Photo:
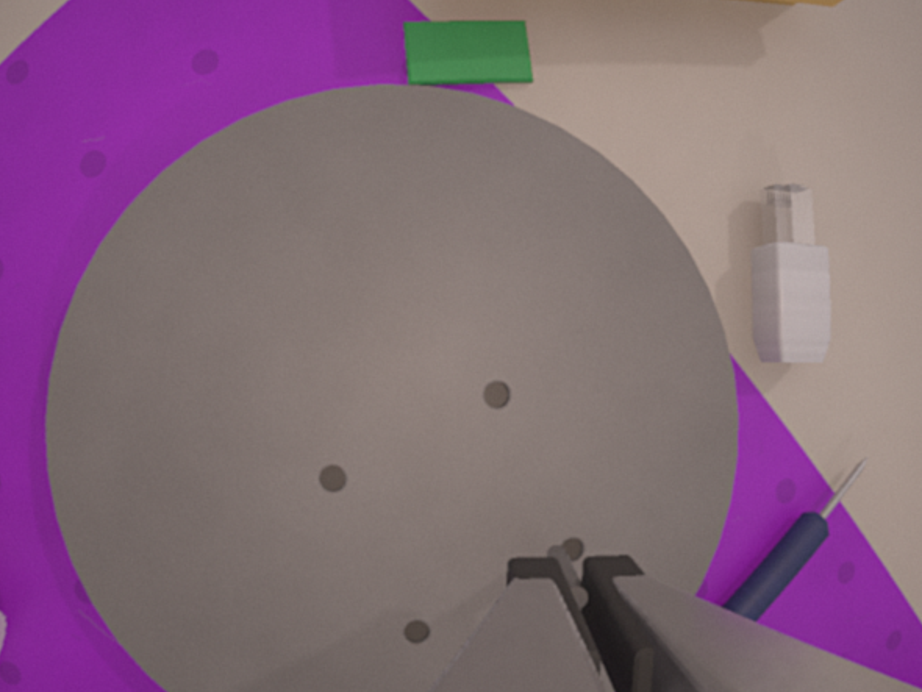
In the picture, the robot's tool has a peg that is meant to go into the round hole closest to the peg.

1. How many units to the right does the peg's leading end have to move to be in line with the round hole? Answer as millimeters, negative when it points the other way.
5.3
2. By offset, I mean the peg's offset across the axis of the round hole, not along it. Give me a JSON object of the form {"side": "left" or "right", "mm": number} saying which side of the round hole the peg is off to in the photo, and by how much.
{"side": "left", "mm": 5.3}
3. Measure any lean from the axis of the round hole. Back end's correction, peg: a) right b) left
a
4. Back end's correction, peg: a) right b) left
a
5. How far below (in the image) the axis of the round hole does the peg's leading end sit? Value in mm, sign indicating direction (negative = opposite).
-1.1
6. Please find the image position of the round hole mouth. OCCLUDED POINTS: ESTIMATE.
(572, 550)
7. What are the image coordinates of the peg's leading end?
(556, 554)
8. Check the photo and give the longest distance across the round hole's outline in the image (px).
25 px
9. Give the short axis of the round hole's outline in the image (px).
23 px
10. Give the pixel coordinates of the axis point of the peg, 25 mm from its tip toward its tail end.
(572, 591)
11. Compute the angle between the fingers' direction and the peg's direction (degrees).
0 deg
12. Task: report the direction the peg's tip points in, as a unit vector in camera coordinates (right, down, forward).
[0.02, -0.01, 1.00]
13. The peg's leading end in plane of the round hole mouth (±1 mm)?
No
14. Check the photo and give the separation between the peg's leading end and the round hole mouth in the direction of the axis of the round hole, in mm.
5.7 mm
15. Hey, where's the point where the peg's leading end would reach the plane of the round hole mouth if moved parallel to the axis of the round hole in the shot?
(549, 547)
